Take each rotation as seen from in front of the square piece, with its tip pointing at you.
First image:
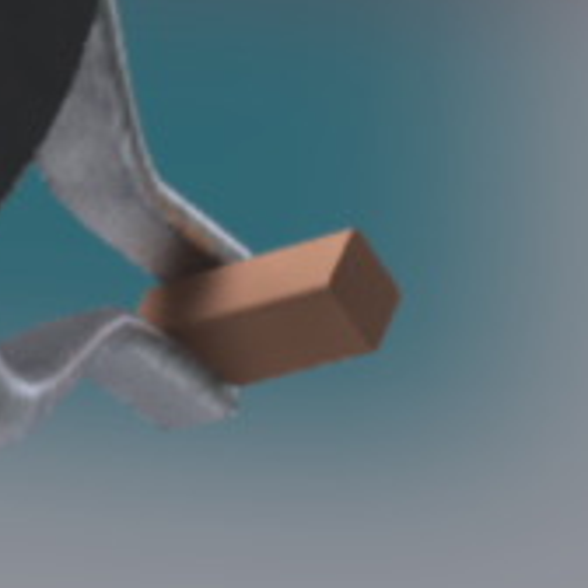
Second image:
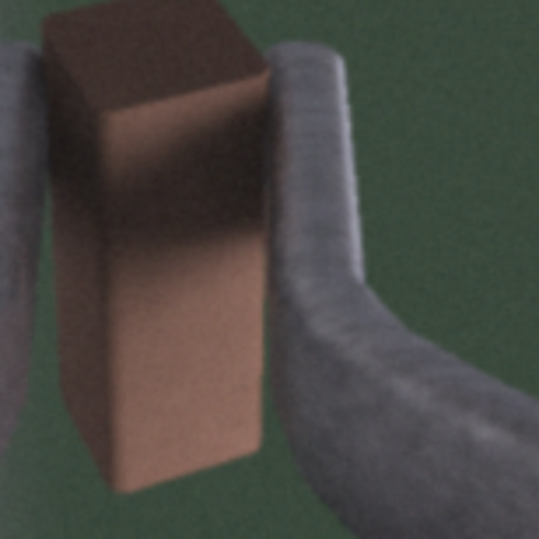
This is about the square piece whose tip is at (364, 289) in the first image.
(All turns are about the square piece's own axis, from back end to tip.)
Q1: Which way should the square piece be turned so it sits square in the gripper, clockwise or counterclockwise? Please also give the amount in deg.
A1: 23° counterclockwise
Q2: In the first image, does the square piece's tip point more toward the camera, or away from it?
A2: Toward
